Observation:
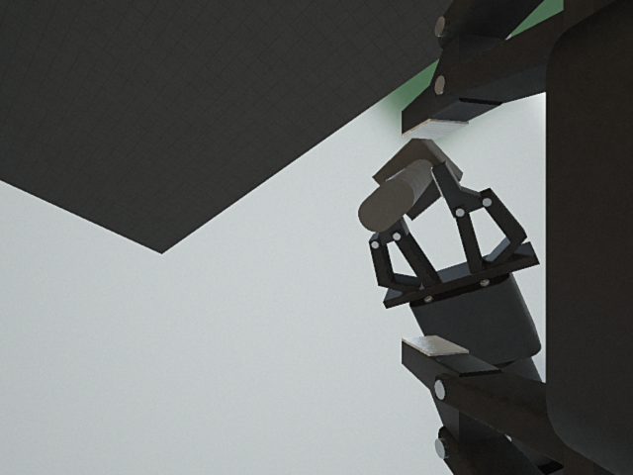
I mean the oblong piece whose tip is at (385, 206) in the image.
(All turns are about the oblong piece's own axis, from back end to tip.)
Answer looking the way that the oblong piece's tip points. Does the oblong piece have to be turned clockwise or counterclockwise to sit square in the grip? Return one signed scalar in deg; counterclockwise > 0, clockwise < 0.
18

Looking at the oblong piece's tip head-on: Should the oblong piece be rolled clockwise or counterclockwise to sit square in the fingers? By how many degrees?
18° clockwise
